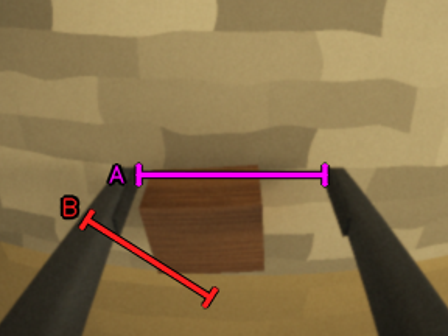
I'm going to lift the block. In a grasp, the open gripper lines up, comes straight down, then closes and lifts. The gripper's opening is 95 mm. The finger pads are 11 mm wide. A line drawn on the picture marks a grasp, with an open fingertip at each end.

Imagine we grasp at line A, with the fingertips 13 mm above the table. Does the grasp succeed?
No.
